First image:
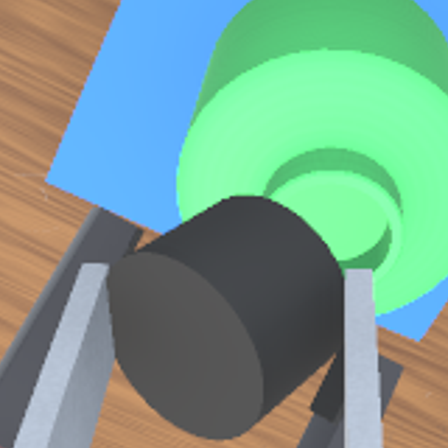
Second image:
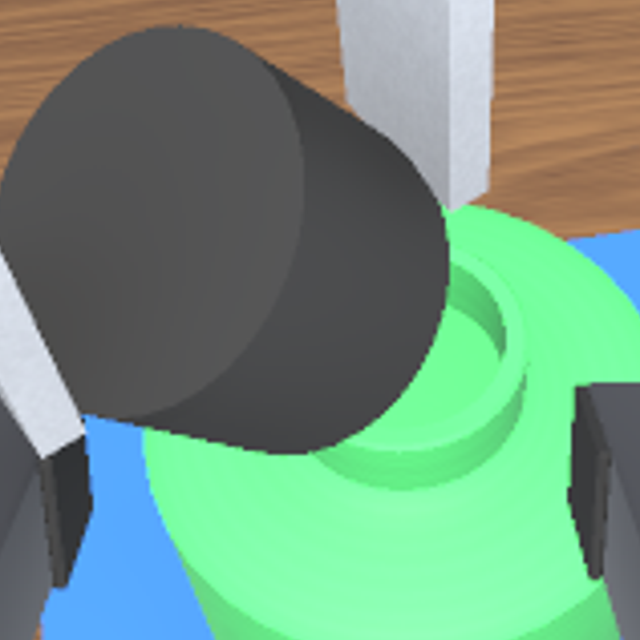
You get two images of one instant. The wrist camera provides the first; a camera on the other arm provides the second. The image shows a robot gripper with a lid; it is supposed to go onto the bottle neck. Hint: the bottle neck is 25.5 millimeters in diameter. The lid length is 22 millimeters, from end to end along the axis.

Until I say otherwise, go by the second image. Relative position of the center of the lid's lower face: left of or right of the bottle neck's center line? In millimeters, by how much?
8.9 mm left
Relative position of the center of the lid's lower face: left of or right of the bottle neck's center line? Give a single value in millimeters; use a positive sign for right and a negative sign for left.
-8.9
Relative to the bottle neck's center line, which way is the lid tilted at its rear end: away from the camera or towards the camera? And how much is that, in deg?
15° towards
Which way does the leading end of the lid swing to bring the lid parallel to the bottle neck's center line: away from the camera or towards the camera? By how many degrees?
15° towards
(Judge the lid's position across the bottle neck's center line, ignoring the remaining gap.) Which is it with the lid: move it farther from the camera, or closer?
Move it farther from the camera, 3.7 mm.
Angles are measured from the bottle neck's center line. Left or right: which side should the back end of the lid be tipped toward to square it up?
Right
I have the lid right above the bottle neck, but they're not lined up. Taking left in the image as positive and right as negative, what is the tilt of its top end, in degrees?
30°
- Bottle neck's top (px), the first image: (331, 237)
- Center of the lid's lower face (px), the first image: (269, 283)
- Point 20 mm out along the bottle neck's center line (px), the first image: (330, 304)
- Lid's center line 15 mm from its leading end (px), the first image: (209, 327)
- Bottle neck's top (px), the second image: (401, 337)
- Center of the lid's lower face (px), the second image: (299, 286)
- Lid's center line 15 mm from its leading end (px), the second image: (194, 243)
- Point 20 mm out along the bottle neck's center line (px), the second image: (393, 215)
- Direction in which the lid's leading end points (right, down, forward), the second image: [0.50, 0.14, 0.85]
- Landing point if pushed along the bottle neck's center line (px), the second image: (315, 378)
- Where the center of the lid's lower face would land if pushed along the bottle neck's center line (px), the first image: (275, 230)
